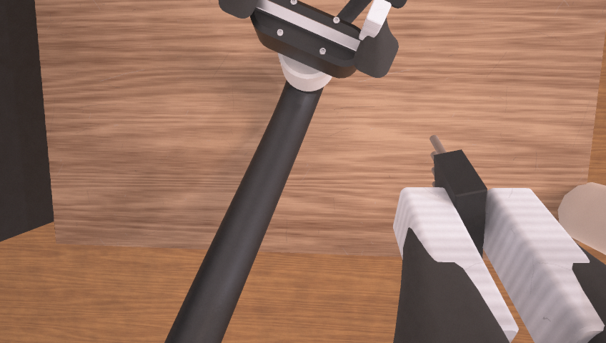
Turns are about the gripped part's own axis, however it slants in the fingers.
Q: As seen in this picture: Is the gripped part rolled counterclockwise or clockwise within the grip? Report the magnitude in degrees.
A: 15 deg counterclockwise
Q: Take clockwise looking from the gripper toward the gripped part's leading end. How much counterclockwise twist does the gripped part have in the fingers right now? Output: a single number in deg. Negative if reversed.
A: 15
